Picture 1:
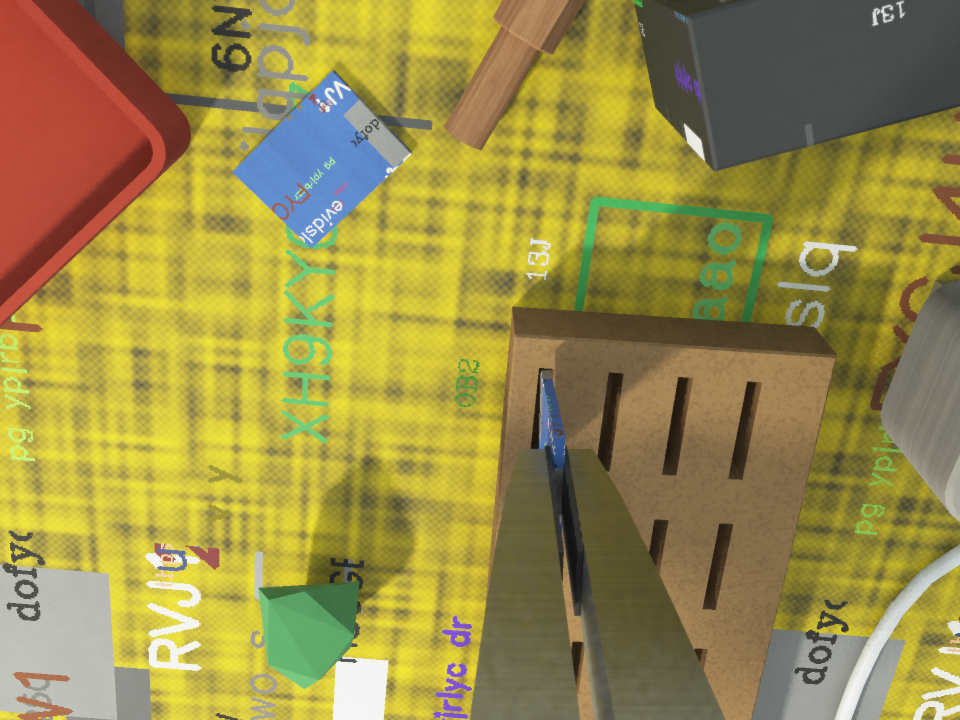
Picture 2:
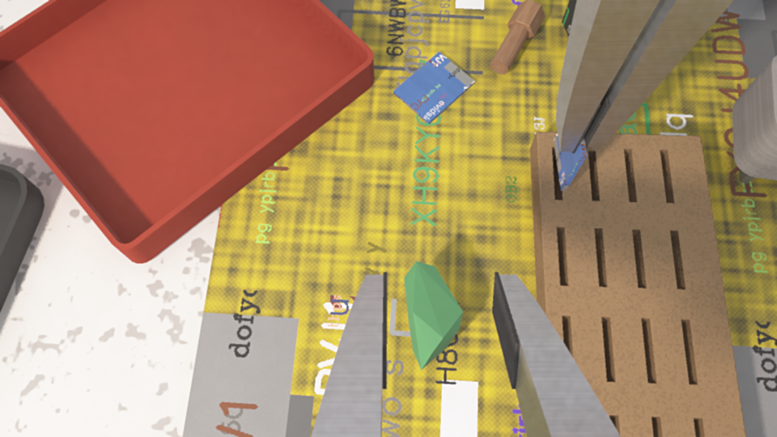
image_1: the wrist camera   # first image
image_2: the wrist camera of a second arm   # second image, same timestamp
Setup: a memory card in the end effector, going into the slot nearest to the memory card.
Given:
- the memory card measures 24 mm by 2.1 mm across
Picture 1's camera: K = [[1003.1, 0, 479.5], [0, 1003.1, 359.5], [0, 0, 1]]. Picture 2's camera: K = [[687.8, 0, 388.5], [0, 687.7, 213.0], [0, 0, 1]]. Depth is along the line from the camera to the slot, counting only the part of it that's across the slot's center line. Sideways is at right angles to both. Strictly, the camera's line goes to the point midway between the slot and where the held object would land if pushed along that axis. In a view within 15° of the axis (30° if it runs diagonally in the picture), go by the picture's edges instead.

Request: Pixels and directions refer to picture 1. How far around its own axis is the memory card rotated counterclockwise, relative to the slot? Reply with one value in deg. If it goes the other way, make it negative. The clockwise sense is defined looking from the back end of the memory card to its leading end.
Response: 4

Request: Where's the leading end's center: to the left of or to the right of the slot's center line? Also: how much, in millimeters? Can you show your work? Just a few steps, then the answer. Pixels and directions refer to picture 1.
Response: Leading end at (544, 419), slot at (541, 418)
Gap along the axis ≈ 3.9 mm
Pushed straight in, it lands at (543, 411)
Its miss has a component of 3.0 px right
Scale that way ≈ 4.4 px/mm
Offset = 3.0 / 4.4 = 0.7 mm
Answer: Right, 0.7 mm

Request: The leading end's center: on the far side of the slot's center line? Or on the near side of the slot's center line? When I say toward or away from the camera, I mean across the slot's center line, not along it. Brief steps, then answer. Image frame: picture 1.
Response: Picture 1: leading end at (544, 419), slot at (541, 418)
Picture 2: leading end at (559, 165), slot at (557, 173)
Let g be the gap along the axis, d the offset away from picture 1's camera, and s the offset to the right in picture 1
s ≈ 0.7 mm
In picture 1 it looks 0.2 mm out along the axis: 0.46 g + 0.89 d = 0.2
In picture 2 it looks 3.4 mm out along the axis: 0.47 g - 0.68 d + 0.56 s = 3.4
Solving: g = 3.8 mm, d = -1.8 mm
Answer: Near side

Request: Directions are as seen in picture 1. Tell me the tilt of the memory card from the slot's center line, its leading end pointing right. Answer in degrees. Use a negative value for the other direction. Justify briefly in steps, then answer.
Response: Leading end at (544, 419)
30 mm back along its center line: (557, 486)
If it were straight, that would be at (553, 489)
The difference has a component of 4.2 px right
At about 5.11 px/mm, that's 4.2 / 5.11 = 0.8 mm
Its back end leans asin(0.8 / 30) = 2° that way, so its leading end points left
Answer: -2
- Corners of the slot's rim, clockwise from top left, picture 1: (538, 367), (554, 368), (543, 467), (528, 466)
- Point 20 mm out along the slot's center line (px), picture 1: (546, 462)
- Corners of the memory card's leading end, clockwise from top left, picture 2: (553, 140), (558, 140), (565, 190), (561, 190)
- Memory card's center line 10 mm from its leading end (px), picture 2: (565, 154)
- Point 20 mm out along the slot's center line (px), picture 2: (568, 151)
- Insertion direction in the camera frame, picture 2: [0.01, 0.37, 0.93]
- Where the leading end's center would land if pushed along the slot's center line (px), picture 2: (557, 169)

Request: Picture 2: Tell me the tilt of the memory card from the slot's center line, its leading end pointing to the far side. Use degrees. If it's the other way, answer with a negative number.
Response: -2
